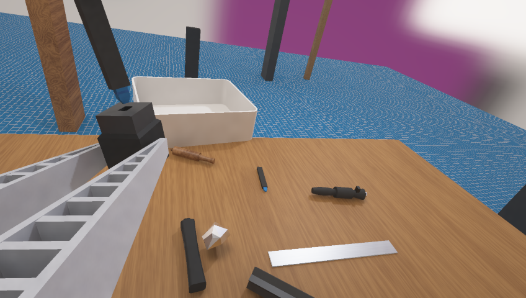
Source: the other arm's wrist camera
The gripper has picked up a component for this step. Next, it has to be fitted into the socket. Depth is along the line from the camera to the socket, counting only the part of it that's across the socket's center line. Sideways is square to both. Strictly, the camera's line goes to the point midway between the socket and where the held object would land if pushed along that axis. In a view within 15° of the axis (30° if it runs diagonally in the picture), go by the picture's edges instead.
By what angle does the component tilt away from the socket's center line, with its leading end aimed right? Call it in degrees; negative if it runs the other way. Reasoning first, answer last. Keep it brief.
Leading end at (125, 103)
30 mm back along its center line: (96, 23)
If it were straight, that would be at (102, 23)
The difference has a component of 6.0 px left
At about 3.14 px/mm, that's 6.0 / 3.14 = 1.9 mm
Its rear end leans asin(1.9 / 30) = 4° that way, so its leading end points right
Answer: 4

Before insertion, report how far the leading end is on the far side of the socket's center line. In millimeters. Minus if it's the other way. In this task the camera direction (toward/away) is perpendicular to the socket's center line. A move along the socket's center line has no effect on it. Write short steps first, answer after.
Leading end at (125, 103), socket at (125, 108)
Gap along the axis ≈ 2.0 mm
Pushed straight in, it lands at (127, 107)
Its miss has a component of 0.7 px away from the camera
Scale that way ≈ 0.72 px/mm
Offset = 0.7 / 0.72 = 1.0 mm
Answer: 1.0

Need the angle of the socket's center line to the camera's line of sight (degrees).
73°

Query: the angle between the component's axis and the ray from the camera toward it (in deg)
77°

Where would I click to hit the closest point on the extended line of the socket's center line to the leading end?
(123, 104)
